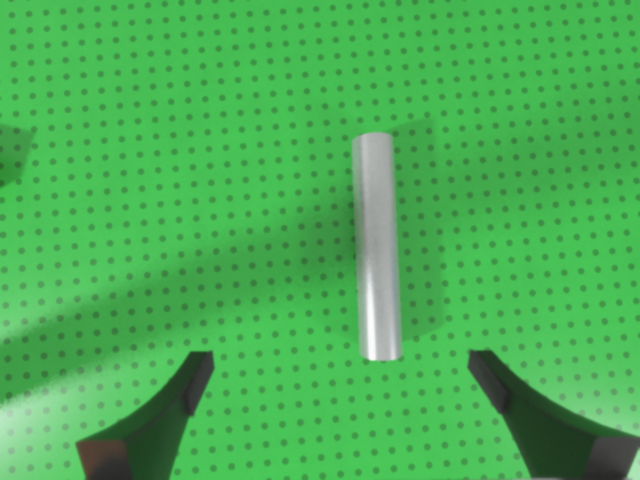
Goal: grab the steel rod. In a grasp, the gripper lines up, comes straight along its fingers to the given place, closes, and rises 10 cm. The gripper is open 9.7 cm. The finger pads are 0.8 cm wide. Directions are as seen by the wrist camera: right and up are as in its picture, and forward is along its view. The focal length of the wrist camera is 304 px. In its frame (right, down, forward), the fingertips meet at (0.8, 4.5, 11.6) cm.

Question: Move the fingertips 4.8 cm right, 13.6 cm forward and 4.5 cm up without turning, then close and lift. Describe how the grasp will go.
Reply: It's held firmly, and lifts cleanly.

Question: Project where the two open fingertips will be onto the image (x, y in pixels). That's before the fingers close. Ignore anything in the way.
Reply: (329, 240) and (446, 240)
